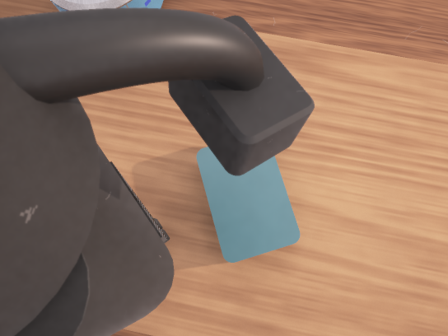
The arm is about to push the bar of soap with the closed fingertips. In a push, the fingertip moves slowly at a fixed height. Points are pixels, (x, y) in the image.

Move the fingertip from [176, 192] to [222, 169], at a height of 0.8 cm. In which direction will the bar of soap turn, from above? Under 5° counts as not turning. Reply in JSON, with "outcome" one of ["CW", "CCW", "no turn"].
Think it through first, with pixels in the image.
In the image, it goes mostly right.
The center of mass is at [247, 197].
The push's line passes above the center of mass.
Pushing right, above the center of mass, turns it clockwise.
Answer: {"outcome": "CW"}
